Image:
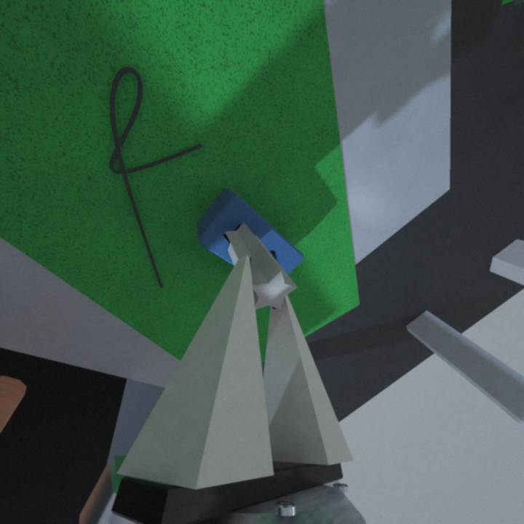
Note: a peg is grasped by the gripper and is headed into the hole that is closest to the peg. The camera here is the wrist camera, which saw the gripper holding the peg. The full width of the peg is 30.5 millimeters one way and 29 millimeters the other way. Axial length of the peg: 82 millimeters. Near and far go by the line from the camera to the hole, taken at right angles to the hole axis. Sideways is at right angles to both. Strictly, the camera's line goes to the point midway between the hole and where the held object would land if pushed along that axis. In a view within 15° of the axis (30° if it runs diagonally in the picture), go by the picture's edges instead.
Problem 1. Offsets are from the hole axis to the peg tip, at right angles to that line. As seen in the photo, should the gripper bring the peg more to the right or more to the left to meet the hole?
It should bring it more to the left.

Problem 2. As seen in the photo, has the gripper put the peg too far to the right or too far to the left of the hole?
It has put it too far to the right.

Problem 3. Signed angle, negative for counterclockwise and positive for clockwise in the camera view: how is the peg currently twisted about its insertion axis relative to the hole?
7°
